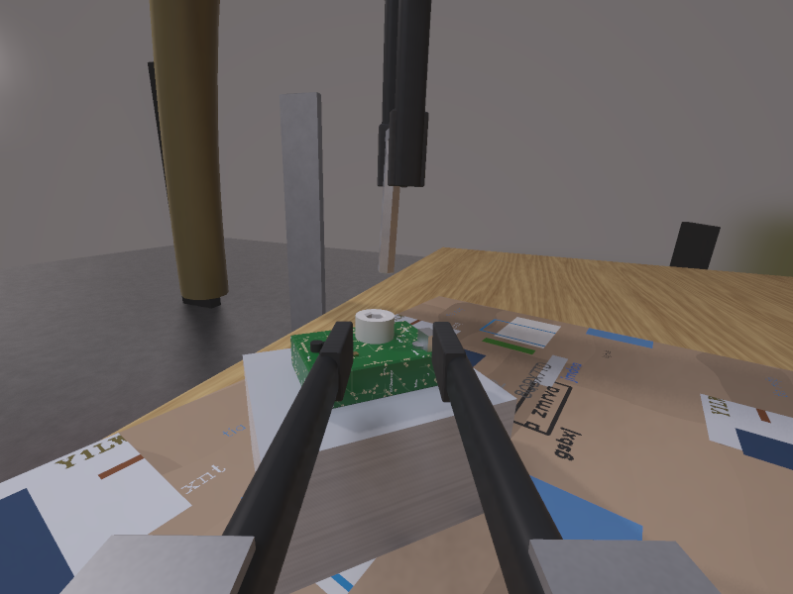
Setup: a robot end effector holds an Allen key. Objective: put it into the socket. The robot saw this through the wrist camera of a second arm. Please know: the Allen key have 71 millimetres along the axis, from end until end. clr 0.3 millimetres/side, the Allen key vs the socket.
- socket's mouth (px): [375, 315]
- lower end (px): [385, 272]
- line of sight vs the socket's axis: 71°
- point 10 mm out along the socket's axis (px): [375, 296]
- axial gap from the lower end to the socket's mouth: 20.0 mm
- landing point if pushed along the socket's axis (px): [384, 307]

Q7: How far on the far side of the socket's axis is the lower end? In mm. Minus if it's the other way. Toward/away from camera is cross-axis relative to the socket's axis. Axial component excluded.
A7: 12.9

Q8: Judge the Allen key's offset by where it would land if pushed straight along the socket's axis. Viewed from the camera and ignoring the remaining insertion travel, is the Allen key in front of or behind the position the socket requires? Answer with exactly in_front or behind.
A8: behind

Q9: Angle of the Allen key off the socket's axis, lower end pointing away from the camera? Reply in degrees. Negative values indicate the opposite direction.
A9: 0

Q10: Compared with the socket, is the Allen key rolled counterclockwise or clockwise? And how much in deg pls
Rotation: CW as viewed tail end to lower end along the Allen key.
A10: Can't tell exactly from this view: probably between 24° clockwise and 3° counterclockwise. A closer look or another angle would help.

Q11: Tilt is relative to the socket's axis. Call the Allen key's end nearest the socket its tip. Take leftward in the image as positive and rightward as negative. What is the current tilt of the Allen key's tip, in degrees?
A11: 2°

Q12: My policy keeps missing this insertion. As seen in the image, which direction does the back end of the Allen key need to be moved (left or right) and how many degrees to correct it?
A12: Left, 2 degrees
